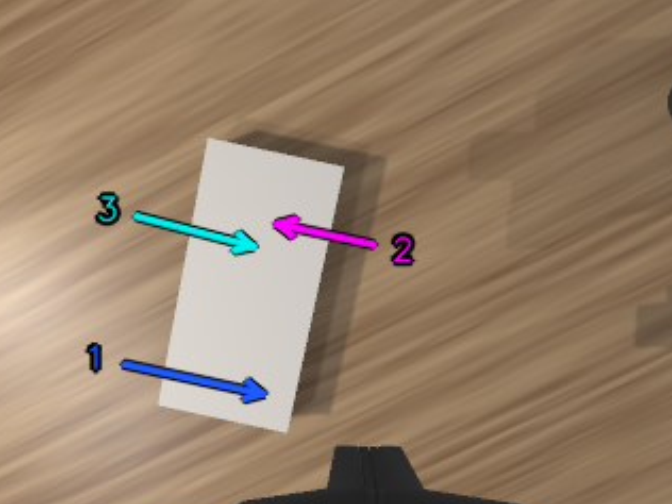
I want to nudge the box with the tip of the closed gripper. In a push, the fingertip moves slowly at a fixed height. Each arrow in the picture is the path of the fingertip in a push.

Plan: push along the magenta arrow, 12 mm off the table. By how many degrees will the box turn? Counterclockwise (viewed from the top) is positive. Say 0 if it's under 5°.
25
